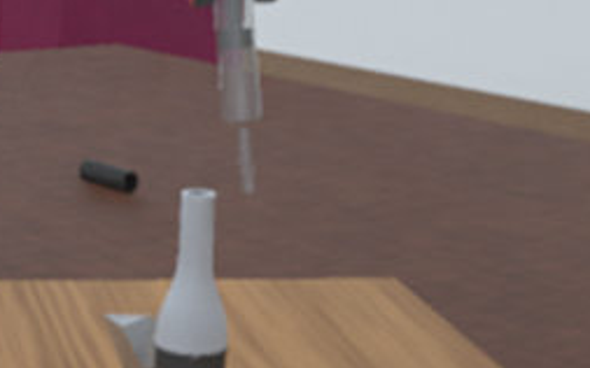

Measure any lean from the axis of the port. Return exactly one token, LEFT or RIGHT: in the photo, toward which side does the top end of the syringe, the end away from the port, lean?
LEFT
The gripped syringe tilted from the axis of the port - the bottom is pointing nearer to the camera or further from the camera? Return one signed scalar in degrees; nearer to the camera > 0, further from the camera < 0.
4.3
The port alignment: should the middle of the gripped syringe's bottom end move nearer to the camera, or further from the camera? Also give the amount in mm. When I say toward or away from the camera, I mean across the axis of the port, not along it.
Hard to tell from this view: probably between 14.0 mm nearer and 0.0 mm. A closer look or another angle would help.
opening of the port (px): [198, 193]
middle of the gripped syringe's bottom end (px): [248, 191]
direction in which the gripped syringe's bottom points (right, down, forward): [0.08, 0.99, 0.06]
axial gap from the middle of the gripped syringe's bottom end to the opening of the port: 0.4 mm
